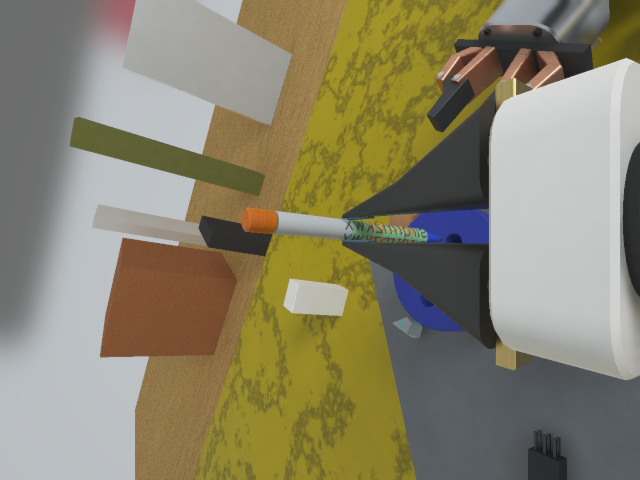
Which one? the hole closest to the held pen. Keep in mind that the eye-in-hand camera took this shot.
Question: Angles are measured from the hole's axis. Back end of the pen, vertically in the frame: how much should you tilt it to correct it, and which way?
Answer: 6°, up
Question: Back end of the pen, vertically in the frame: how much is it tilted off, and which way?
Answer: 6°, down
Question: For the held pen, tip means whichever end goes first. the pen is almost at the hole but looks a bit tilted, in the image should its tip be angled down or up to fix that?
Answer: its tip should be angled down.
